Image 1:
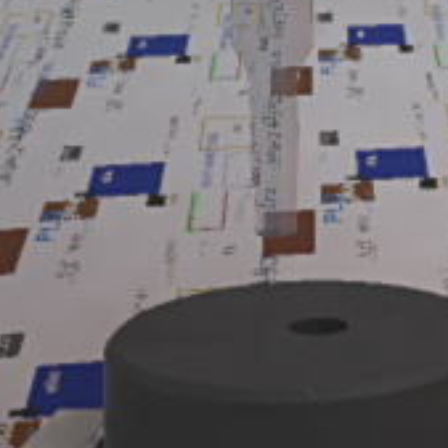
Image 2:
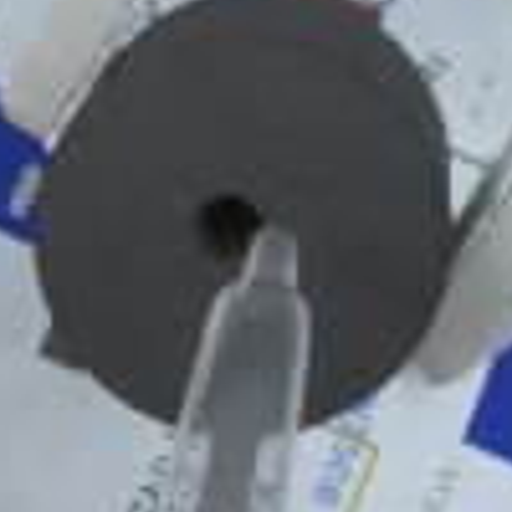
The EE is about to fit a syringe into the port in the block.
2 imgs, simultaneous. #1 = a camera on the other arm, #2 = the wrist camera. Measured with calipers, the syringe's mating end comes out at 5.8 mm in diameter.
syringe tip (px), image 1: (276, 232)
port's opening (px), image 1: (318, 326)
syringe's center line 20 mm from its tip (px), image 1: (273, 57)
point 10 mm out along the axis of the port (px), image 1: (318, 242)
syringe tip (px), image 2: (275, 249)
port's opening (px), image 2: (228, 227)
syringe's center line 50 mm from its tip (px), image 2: (231, 462)
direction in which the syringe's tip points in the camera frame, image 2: [-0.04, -0.11, 0.99]
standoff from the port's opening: 12.0 mm
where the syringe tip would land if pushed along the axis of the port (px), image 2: (284, 214)
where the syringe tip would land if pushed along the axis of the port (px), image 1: (276, 337)
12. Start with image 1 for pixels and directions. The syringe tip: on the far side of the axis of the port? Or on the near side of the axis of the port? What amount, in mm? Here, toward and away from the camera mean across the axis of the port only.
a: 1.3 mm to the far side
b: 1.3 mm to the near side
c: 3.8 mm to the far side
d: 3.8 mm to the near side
d
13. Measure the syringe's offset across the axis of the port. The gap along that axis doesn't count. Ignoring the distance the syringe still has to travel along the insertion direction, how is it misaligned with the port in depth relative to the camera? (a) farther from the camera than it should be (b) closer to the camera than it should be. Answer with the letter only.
b
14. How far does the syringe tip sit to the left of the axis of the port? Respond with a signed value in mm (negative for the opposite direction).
4.8
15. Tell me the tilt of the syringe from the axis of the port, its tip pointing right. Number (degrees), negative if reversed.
1.1
